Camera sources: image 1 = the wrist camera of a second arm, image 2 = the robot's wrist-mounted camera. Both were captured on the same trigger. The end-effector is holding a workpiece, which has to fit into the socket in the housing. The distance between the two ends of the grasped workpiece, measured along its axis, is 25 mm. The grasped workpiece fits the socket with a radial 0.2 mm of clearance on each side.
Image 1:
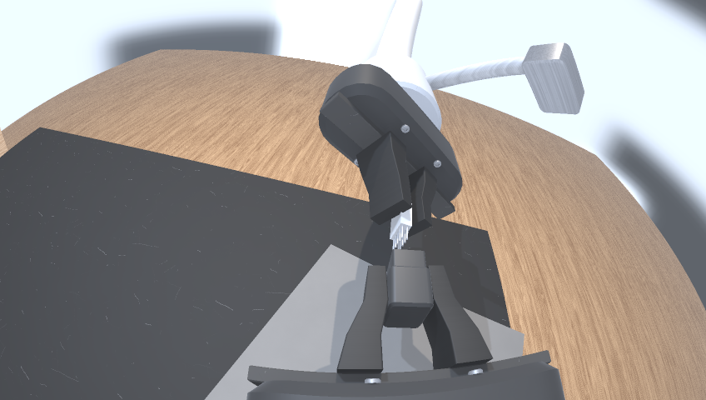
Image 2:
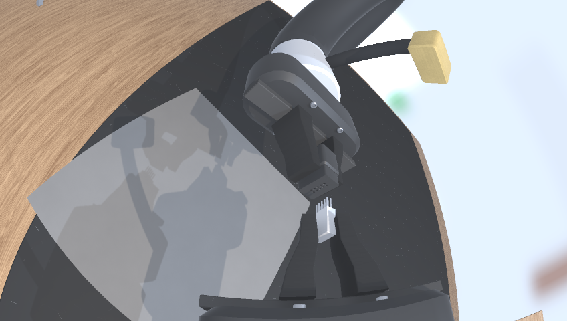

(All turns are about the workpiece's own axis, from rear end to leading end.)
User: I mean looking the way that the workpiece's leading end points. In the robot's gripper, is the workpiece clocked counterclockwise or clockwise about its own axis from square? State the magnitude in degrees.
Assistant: clockwise, 29°
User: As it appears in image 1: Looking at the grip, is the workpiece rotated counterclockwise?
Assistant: yes
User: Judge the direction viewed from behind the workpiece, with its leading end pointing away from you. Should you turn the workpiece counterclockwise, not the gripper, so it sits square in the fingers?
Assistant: yes
